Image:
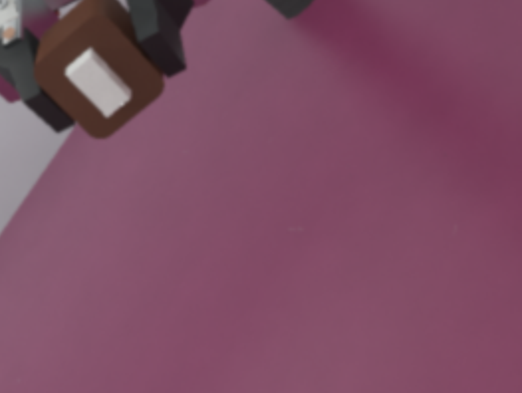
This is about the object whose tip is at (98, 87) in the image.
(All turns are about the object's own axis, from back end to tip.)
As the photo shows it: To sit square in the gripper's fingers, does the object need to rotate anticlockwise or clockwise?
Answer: Clockwise
